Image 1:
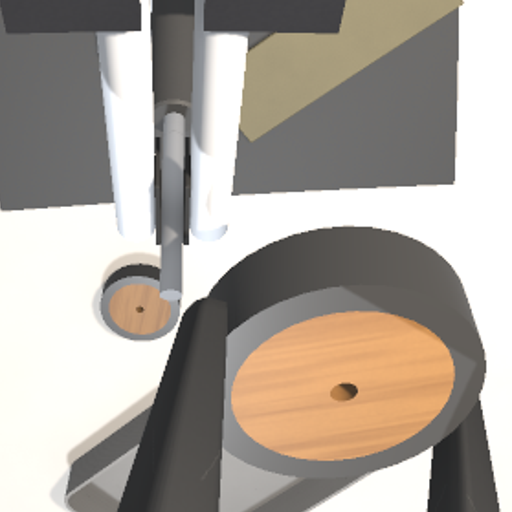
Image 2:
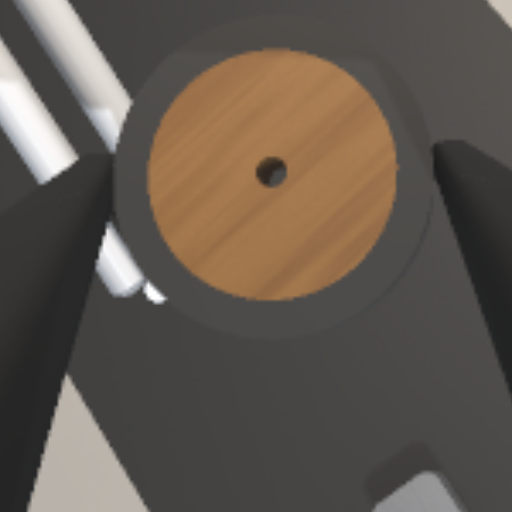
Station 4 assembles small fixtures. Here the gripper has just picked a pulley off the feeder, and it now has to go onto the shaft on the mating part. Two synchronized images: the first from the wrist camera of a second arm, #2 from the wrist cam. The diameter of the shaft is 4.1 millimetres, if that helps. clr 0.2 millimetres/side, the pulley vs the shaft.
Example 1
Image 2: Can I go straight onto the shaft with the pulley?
No. Tilt the pulley's tail end 7.9° right and 17.0° toward the bottom of the picture, pivoting on its leading end. Move the pulley 21 mm left and 19 mm toward the bottom of the picture. Then push it straight on.

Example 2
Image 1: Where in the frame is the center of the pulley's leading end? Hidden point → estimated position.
x=332, y=329

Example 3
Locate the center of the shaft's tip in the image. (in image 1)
x=171, y=295

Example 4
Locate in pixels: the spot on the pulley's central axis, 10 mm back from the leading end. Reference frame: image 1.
x=340, y=372

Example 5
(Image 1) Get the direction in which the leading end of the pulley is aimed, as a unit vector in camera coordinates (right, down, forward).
[-0.02, -0.70, 0.71]

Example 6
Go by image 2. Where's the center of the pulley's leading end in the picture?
x=283, y=182

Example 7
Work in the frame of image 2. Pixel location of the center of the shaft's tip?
x=157, y=289

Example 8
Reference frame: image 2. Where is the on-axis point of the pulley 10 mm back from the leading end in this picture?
x=275, y=175

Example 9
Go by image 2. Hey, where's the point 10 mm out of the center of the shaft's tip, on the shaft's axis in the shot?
x=151, y=306

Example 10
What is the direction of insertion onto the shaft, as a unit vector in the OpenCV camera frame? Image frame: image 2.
[-0.06, -0.06, 1.00]

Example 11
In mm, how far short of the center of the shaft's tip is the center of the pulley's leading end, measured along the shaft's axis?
9 mm

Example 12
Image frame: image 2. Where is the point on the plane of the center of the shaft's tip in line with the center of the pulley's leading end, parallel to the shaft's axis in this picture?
x=283, y=172

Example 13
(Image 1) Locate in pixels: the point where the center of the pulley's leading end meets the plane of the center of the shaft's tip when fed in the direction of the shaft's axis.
x=329, y=282

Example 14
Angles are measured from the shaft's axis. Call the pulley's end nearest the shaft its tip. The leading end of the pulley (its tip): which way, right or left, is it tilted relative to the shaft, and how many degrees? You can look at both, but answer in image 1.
Left, 3.4°

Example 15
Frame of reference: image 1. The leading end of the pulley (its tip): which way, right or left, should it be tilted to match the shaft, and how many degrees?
Right, 3.4°
